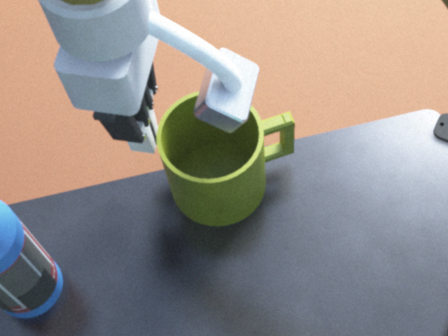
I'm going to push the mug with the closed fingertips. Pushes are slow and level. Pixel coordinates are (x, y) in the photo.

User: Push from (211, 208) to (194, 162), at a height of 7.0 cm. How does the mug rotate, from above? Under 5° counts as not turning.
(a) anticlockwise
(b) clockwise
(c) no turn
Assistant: b
